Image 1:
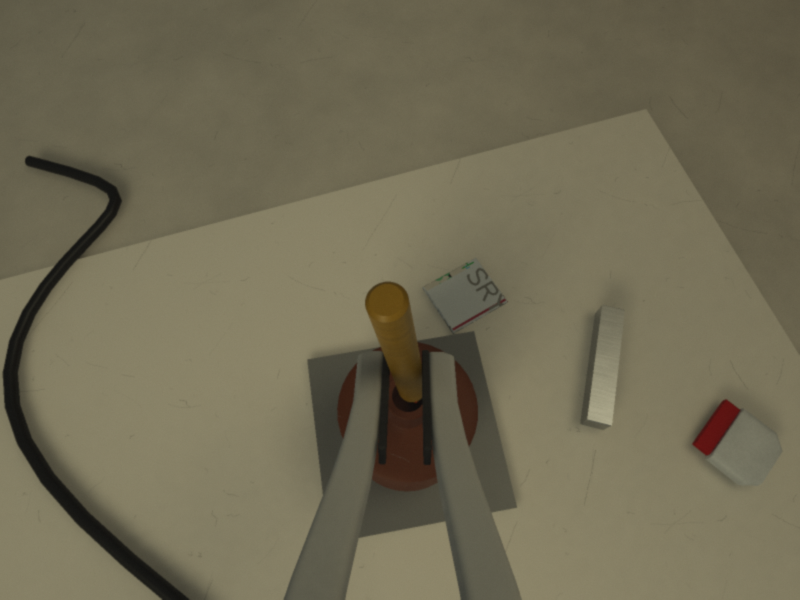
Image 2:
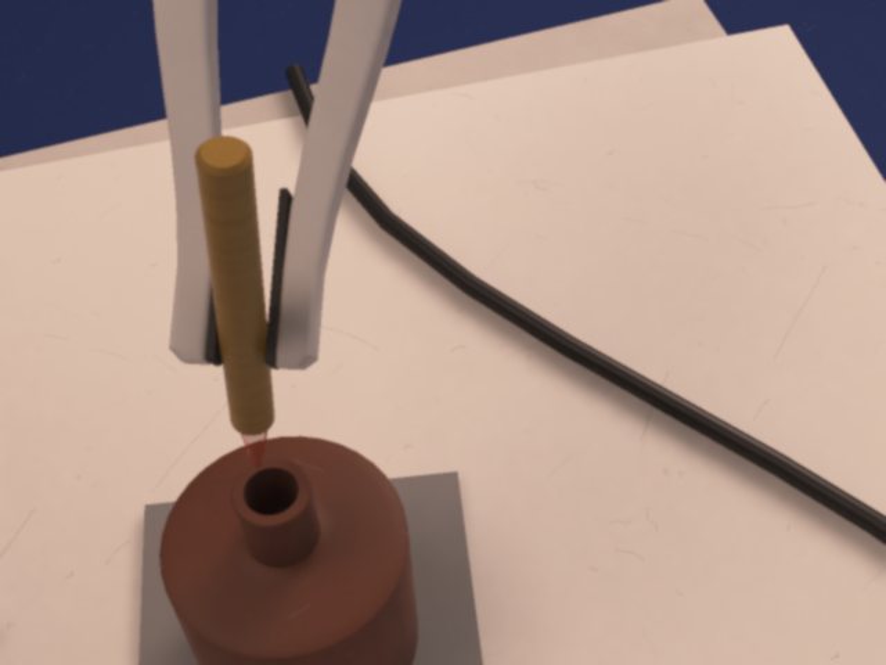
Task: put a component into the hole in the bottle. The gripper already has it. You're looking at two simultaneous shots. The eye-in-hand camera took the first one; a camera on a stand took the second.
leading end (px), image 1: (415, 400)
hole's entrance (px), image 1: (408, 395)
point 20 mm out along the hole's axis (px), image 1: (408, 381)
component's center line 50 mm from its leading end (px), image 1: (403, 360)
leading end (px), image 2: (257, 465)
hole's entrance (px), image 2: (271, 491)
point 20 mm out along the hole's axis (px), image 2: (257, 440)
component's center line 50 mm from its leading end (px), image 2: (241, 320)
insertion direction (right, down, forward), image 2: [0.03, 0.60, 0.80]
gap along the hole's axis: 5.4 mm
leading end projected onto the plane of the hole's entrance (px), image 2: (261, 478)
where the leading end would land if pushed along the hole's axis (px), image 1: (415, 404)
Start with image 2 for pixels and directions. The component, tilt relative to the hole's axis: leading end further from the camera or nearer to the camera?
further
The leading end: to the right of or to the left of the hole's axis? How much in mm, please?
left, 1.3 mm
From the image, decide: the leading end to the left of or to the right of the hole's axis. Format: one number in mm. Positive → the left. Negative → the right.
1.3
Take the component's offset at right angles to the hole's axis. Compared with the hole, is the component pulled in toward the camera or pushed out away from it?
Pushed out
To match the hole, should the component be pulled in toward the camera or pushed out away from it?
Pulled in
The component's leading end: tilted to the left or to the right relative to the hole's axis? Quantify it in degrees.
left, 5 degrees
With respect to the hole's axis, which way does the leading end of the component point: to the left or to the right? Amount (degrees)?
left, 5 degrees
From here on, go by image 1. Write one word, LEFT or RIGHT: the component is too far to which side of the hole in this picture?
RIGHT
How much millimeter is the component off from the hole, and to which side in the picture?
2.5 mm to the right
